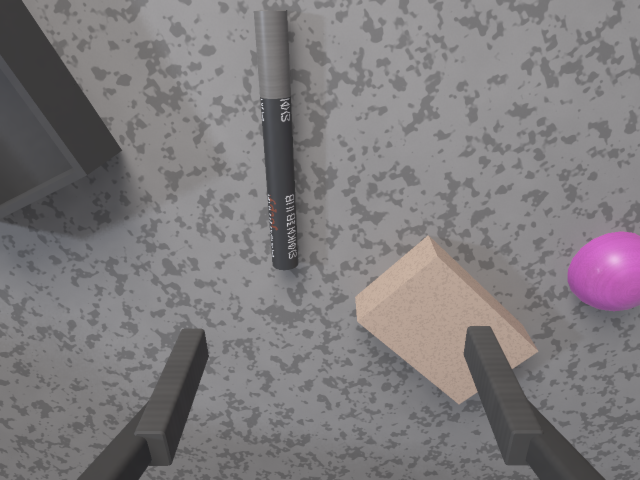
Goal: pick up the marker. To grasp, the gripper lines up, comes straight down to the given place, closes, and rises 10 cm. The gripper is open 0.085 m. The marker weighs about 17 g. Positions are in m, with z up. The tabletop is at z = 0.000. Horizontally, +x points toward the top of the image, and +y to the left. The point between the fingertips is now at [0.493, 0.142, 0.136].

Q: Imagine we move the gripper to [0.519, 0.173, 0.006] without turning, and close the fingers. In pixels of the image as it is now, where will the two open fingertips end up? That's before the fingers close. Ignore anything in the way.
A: [200, 154] and [353, 151]

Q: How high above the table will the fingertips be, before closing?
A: 0.006 m

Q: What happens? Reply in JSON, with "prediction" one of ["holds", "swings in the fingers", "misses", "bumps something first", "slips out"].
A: {"prediction": "holds"}

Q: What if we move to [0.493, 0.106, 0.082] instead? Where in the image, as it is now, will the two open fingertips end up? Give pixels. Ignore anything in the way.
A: [317, 263] and [515, 260]

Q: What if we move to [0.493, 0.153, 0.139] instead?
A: [171, 348] and [433, 346]

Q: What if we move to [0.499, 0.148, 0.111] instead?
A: [205, 287] and [432, 285]

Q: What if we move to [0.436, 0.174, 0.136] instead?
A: [140, 459] and [359, 459]

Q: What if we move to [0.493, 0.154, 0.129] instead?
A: [176, 330] and [424, 328]

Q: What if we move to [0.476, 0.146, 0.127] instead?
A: [206, 364] and [439, 363]

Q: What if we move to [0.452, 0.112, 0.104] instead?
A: [303, 372] and [503, 370]
